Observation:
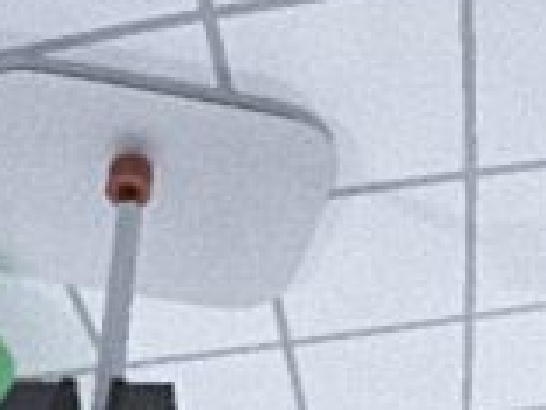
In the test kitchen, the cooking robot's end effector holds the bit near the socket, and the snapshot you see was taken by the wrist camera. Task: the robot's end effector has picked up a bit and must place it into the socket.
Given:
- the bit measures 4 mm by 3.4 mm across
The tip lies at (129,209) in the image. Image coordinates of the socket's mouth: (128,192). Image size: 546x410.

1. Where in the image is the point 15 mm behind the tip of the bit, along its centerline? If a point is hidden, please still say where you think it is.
(119,293)
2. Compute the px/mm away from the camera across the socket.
4.6
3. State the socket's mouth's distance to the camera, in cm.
14.0 cm
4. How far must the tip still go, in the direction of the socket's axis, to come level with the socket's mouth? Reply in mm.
16.2 mm
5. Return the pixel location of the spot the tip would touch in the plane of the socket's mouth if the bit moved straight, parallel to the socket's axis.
(137,142)
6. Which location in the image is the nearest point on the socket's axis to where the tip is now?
(120,261)
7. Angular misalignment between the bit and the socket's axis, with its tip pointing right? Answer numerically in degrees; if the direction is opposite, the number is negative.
0
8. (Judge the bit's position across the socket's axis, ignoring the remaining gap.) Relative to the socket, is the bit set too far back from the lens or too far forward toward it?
Too far forward toward the lens, 10.6 mm.
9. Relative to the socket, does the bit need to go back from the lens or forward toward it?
Back from the lens, 10.6 mm.
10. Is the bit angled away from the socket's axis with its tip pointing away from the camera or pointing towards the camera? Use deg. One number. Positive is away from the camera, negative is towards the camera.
-6
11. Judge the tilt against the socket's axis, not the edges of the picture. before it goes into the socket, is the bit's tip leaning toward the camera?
yes
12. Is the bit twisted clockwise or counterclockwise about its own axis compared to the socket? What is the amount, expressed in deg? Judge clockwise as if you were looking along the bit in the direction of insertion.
Unclear from this view: somewhere between 33° clockwise and 11° counterclockwise. I'd look again from closer, or from another side.
